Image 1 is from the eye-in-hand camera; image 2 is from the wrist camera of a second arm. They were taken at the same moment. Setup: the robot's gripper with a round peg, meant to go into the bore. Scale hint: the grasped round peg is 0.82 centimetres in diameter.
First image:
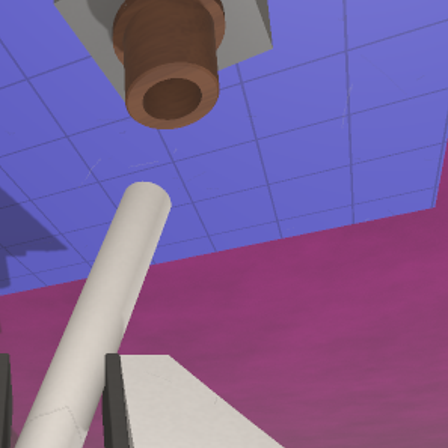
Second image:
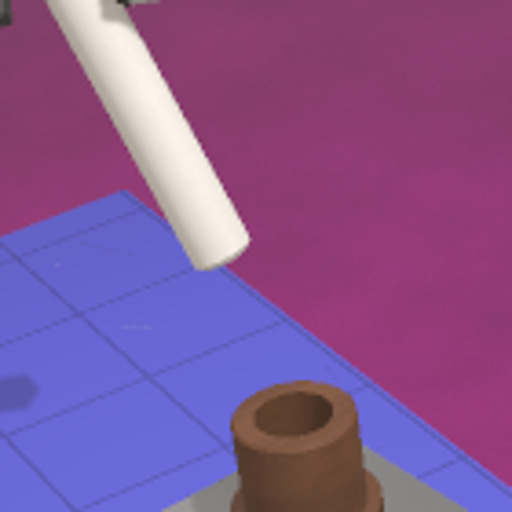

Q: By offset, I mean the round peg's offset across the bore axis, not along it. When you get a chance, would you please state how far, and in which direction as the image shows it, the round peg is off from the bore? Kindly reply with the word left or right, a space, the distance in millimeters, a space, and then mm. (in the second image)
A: left 5.8 mm

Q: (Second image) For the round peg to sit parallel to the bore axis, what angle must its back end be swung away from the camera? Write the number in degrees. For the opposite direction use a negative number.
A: -15

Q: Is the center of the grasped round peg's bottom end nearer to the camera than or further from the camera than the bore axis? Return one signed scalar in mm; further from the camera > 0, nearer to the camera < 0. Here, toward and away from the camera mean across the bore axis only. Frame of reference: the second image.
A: 3.8

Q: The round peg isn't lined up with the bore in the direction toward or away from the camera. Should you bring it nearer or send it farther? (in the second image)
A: Nearer
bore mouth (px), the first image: [171, 99]
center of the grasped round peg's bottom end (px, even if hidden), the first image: [148, 198]
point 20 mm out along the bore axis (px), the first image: [177, 194]
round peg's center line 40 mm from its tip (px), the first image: [71, 389]
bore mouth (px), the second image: [293, 414]
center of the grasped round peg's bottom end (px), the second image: [224, 257]
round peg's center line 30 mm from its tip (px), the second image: [113, 55]
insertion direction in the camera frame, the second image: [0.15, 0.82, 0.55]
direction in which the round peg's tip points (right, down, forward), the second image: [0.48, 0.83, 0.29]
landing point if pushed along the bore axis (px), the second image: [248, 405]
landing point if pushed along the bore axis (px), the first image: [143, 84]

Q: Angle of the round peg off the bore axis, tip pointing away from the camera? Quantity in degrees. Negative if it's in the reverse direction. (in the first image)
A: 18

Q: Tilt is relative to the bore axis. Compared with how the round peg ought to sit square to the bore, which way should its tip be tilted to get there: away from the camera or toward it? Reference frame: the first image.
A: Toward it
